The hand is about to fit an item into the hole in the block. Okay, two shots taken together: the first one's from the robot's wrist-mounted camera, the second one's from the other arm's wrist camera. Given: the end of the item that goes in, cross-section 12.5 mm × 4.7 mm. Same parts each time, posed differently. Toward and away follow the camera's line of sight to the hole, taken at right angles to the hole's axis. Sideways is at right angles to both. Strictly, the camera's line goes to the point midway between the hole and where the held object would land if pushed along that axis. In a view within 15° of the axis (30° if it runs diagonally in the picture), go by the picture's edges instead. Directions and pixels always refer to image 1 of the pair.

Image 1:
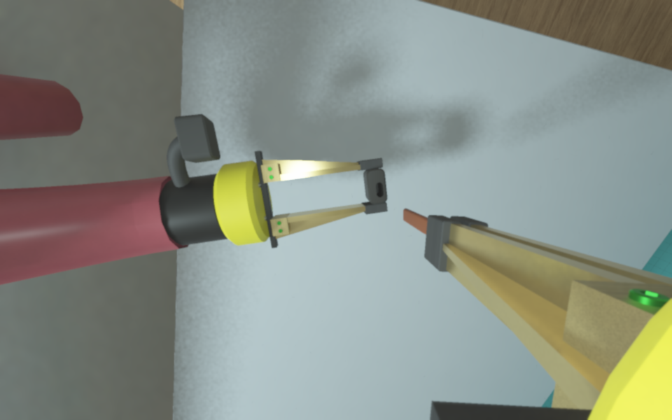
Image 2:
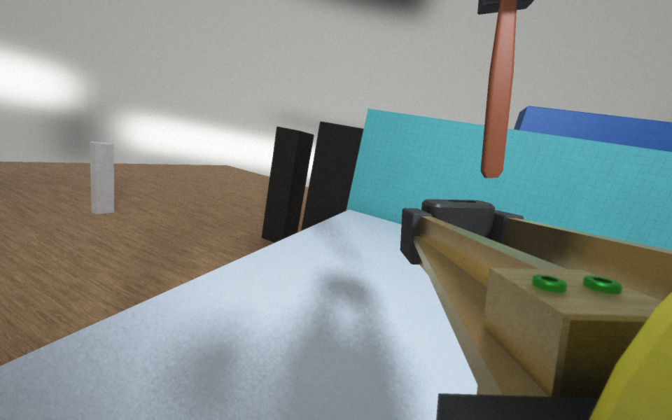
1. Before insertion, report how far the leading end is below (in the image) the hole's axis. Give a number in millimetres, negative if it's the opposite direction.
22
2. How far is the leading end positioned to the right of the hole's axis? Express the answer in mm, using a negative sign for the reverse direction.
23
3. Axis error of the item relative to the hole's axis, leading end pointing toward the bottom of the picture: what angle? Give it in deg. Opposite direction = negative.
2
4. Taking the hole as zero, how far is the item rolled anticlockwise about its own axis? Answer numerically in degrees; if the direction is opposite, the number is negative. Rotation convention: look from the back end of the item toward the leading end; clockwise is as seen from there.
-7
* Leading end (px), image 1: (404, 214)
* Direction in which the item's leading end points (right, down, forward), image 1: [0.02, -0.12, 0.99]

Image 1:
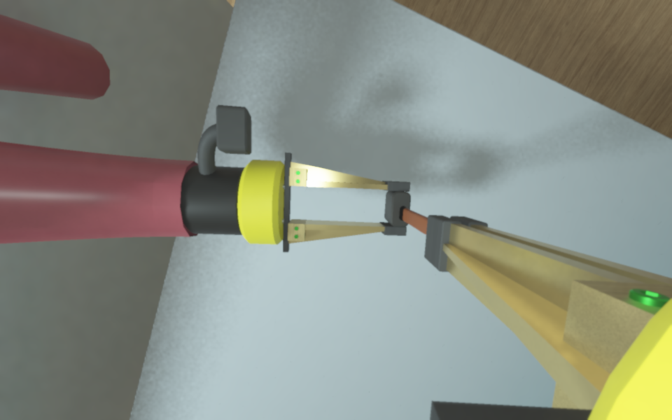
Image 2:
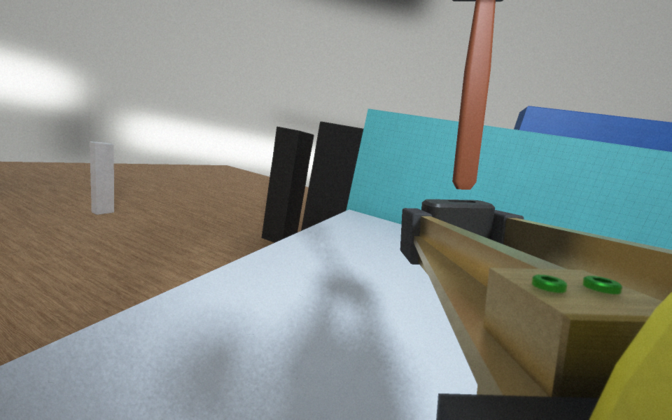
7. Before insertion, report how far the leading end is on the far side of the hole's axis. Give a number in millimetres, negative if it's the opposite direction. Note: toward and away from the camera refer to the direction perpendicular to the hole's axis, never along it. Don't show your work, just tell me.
0
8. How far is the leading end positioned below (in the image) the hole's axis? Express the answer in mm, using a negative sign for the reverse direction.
0
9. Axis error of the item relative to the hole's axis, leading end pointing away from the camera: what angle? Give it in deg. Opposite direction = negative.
0
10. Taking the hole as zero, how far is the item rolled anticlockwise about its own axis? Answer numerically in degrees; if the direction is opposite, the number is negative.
0
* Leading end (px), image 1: (404, 214)
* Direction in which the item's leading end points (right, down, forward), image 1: [0.02, -0.12, 0.99]

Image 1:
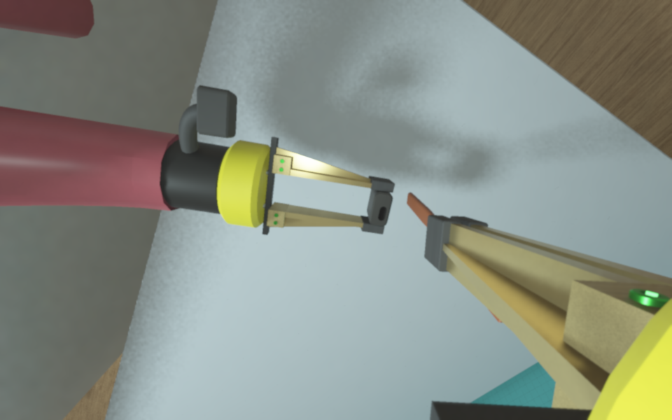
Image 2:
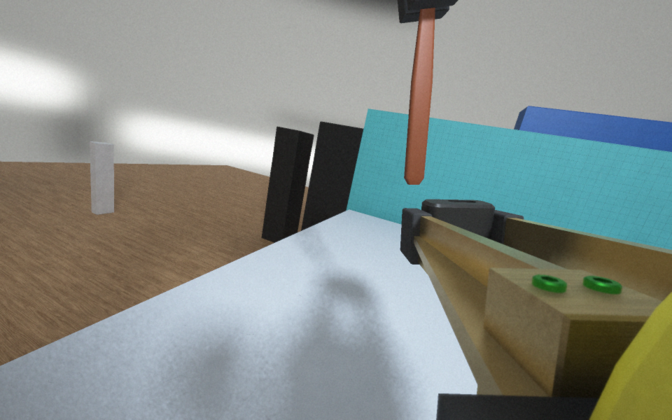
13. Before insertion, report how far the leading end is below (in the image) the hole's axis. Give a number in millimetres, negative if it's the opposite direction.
-18
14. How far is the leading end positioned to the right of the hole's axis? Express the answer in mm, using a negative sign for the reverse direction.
23
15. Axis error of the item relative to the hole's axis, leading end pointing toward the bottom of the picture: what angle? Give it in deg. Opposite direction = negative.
0
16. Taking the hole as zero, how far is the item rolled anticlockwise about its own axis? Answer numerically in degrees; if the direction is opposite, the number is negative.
7
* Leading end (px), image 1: (408, 197)
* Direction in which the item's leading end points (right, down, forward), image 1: [0.05, -0.28, 0.96]

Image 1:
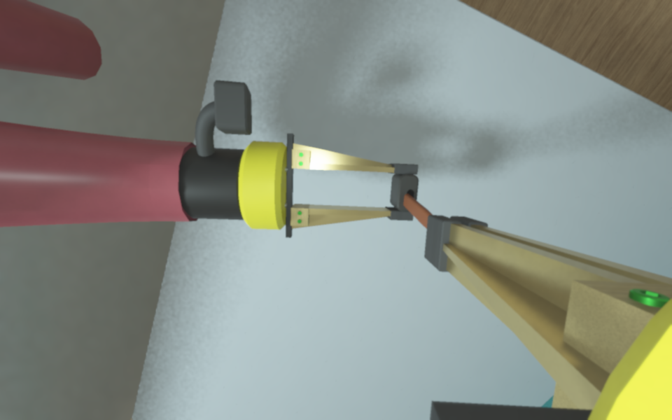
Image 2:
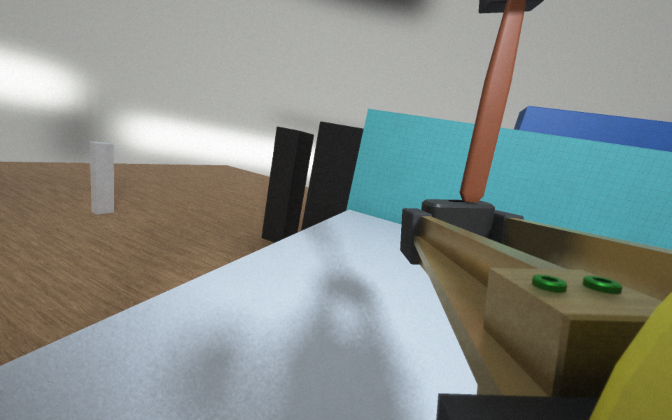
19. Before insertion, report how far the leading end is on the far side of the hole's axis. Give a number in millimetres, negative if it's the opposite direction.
-3
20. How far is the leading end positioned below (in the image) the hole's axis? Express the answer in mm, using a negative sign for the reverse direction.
3
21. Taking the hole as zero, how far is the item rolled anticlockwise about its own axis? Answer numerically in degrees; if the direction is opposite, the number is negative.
0
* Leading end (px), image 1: (405, 199)
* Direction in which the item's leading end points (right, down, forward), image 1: [0.02, -0.27, 0.96]

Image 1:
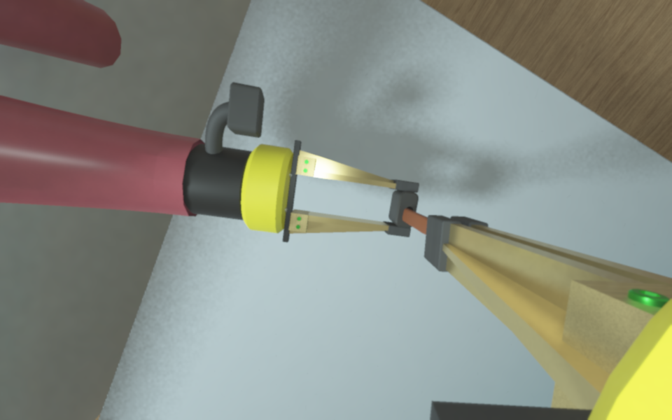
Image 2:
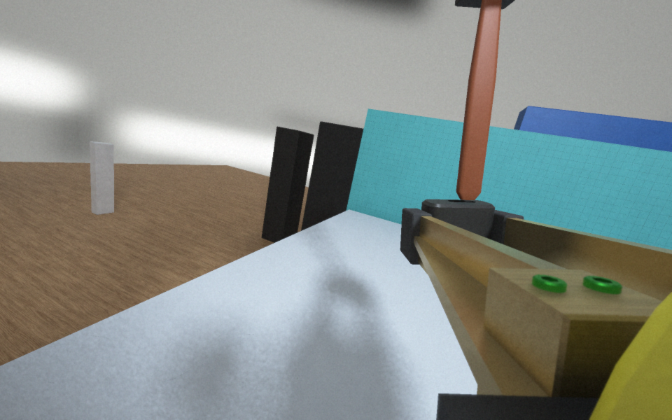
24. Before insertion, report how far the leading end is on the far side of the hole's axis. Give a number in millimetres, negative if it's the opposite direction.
-4
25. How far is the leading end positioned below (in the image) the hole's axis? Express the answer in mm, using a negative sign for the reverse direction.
2
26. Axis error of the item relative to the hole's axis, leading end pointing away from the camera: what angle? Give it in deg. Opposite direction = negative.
0
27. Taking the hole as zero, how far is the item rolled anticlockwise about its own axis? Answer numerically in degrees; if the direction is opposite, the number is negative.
-2
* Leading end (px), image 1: (404, 214)
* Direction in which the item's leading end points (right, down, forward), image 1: [0.02, -0.12, 0.99]

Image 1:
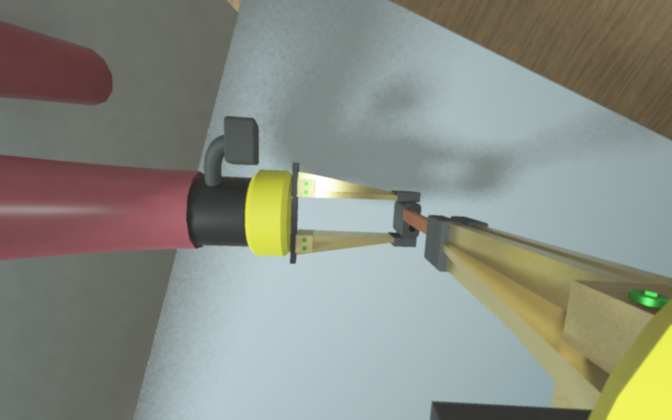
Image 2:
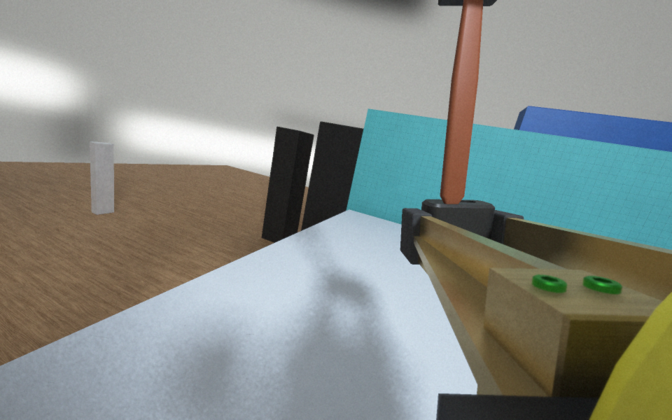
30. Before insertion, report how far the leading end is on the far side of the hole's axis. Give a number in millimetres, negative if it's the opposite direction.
-12
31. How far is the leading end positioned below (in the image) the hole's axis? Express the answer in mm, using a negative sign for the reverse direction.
-4
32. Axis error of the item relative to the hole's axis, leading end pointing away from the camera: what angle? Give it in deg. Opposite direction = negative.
0
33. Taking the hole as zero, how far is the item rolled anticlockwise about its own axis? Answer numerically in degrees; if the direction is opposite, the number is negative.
6
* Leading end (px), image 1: (404, 214)
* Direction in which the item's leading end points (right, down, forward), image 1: [0.02, -0.12, 0.99]
